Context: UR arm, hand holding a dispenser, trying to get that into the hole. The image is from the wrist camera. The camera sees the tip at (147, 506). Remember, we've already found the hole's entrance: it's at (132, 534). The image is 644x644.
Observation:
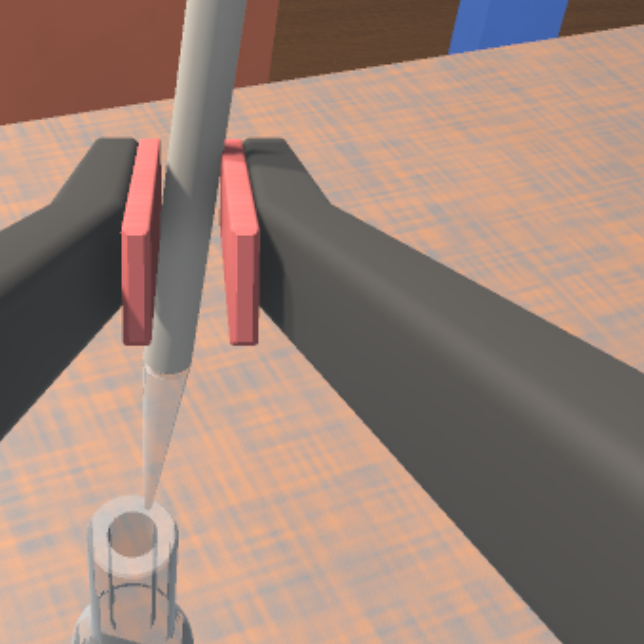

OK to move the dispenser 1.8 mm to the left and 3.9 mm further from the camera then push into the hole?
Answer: Not yet. Tilt the dispenser's tail end 5 deg to the left and 11 deg nearer to the camera, pivoting on its tip. Then make that move, and guide it straight in.
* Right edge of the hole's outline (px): (157, 534)
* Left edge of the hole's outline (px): (107, 534)
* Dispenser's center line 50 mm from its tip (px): (193, 167)
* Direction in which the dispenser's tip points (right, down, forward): [-0.11, 0.82, 0.56]
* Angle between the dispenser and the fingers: 70 deg
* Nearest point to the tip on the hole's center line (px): (132, 478)
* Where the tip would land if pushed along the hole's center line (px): (146, 561)
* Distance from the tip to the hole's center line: 4.3 mm
